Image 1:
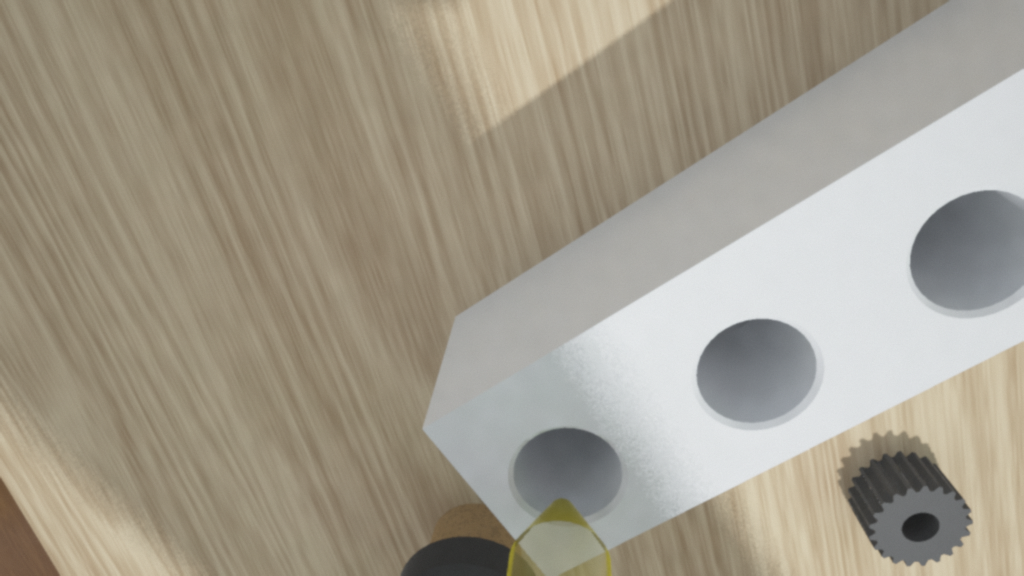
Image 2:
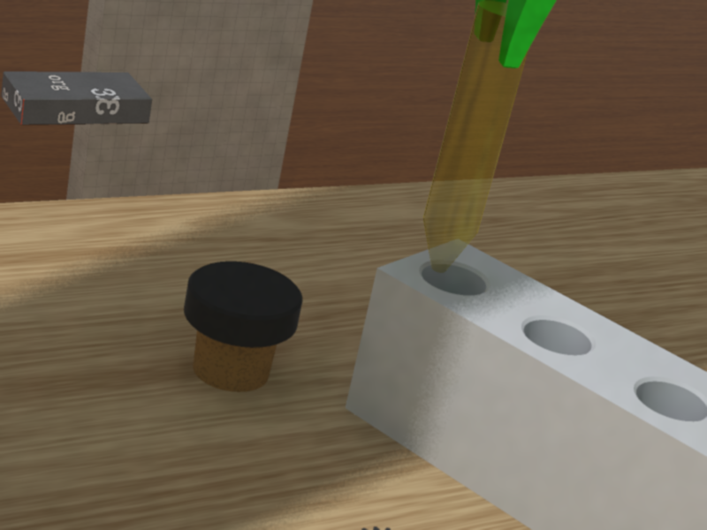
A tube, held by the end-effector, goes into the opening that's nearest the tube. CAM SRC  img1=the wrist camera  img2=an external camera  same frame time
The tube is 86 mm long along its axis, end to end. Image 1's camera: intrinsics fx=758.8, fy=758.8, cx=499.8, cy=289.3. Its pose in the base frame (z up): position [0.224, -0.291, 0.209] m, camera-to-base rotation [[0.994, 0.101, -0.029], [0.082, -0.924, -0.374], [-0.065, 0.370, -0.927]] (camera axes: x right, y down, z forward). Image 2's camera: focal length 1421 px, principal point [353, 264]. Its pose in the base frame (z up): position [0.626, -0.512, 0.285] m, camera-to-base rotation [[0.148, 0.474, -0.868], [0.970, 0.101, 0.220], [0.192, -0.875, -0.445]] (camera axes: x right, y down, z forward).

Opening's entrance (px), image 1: [567, 477]
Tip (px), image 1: [562, 507]
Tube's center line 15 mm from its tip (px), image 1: [560, 559]
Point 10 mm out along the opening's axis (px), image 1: [568, 510]
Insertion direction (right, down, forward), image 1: [0.06, -0.37, 0.93]
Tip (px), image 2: [438, 269]
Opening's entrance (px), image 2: [454, 277]
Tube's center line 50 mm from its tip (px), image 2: [477, 124]
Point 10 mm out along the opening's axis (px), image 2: [461, 249]
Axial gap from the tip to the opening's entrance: 1.9 mm
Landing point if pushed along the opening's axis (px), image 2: [437, 274]
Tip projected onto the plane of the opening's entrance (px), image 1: [562, 501]

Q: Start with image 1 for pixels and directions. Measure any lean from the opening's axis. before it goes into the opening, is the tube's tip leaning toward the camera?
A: no

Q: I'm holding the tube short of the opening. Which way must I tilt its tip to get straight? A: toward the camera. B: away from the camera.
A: A

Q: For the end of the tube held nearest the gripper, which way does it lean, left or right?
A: left

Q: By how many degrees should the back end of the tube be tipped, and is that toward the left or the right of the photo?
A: 2.0°, toward the right.

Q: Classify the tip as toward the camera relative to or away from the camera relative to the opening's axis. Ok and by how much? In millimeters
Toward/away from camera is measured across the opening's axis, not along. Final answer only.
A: Away, 5.7 mm
